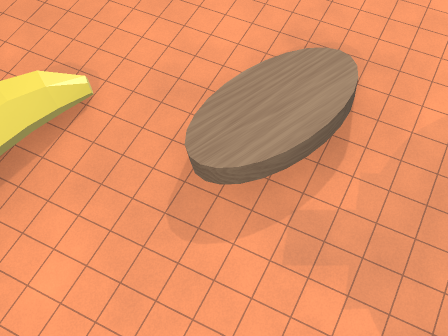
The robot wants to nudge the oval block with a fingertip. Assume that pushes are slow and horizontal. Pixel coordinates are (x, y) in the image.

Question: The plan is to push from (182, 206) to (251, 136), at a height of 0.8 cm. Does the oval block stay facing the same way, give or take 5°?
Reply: Yes.
